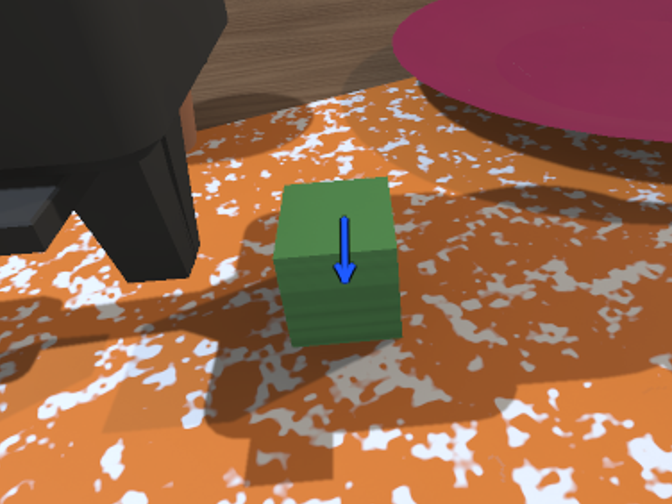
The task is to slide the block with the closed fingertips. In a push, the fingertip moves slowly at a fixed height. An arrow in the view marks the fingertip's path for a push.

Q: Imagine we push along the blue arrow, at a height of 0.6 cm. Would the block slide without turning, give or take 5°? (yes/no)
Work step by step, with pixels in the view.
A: The push goes from [344, 219] to [345, 280].
In the view, it goes mostly down.
The center of mass is at [341, 259]. Projected to the push's height, it's at [344, 285].
The push's line passes through the center of mass.
Pushing down, through the center of mass, slides it with almost no turn.
Answer: yes
